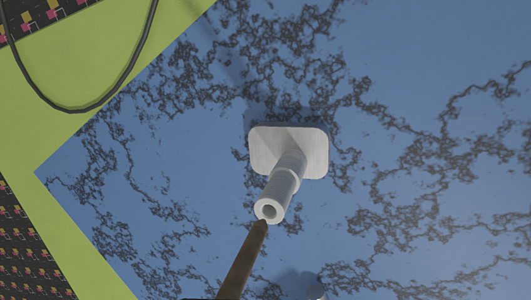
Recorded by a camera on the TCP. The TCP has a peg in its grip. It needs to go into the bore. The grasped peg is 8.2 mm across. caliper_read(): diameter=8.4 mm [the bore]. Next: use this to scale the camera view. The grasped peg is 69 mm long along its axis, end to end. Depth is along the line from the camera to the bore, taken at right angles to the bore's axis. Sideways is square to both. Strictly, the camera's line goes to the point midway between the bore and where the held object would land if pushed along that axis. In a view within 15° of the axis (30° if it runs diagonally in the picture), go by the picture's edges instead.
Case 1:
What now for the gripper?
It's lined up and straight, so guide it straight in.

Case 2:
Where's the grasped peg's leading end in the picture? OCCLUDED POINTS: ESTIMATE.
(263, 221)

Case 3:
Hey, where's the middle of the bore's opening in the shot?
(268, 211)

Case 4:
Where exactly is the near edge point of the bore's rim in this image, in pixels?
(271, 206)

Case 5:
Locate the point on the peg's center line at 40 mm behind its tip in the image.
(233, 285)

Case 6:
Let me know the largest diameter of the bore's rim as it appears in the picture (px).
15 px

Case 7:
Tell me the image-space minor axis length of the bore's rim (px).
12 px

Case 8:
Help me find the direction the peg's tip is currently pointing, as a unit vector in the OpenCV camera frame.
[0.28, -0.38, 0.88]

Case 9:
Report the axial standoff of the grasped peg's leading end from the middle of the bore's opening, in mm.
9 mm

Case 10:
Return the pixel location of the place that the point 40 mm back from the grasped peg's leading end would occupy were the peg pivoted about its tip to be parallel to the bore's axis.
(231, 284)

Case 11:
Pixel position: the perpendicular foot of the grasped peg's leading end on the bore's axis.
(263, 221)
